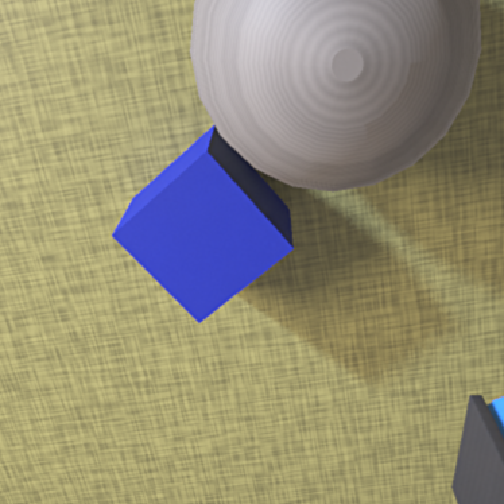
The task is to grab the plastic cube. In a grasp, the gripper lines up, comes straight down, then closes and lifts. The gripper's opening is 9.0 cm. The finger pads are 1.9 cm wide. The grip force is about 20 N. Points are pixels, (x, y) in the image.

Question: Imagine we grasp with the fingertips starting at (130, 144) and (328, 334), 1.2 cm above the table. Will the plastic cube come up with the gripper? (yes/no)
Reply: yes
